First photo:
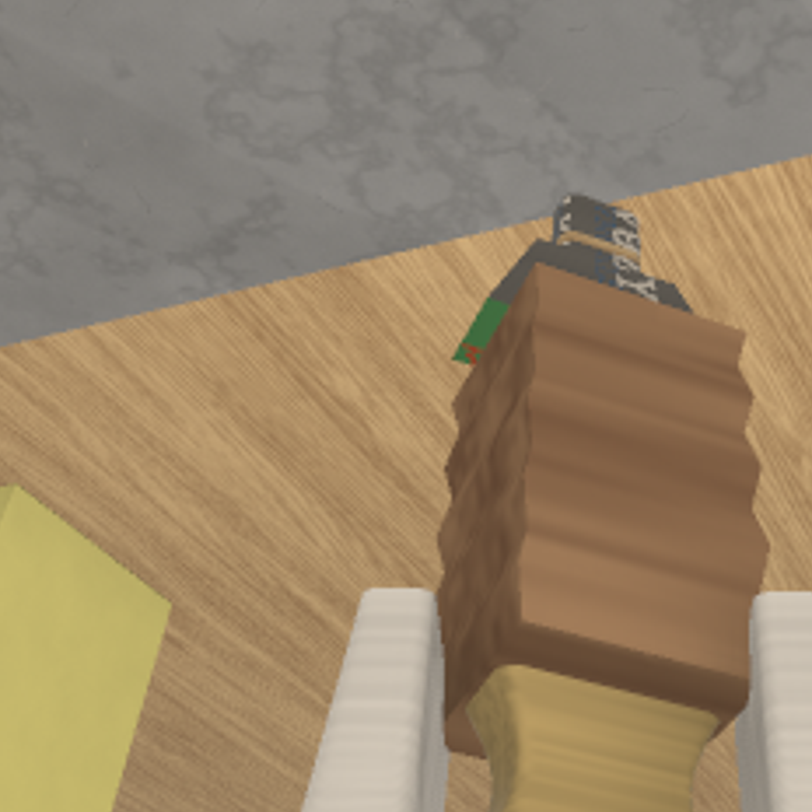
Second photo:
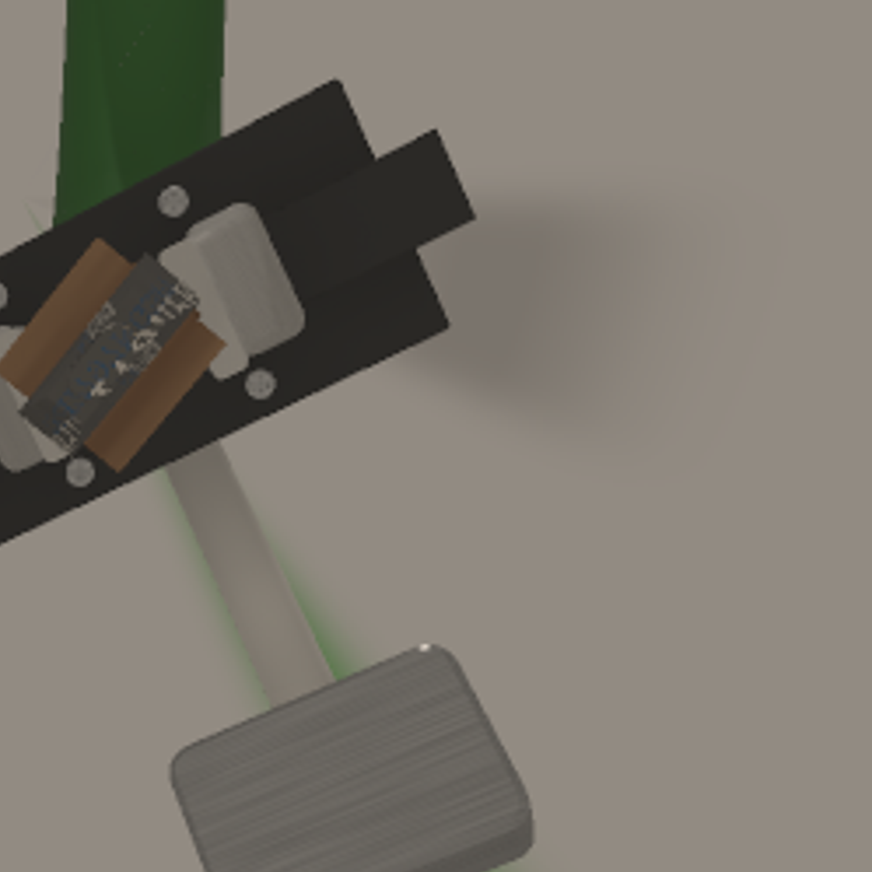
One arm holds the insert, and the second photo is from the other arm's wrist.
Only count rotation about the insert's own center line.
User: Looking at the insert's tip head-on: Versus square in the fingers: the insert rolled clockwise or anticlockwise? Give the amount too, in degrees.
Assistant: 24° anticlockwise
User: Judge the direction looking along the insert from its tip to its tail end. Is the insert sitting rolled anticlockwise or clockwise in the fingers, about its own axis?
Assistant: anticlockwise
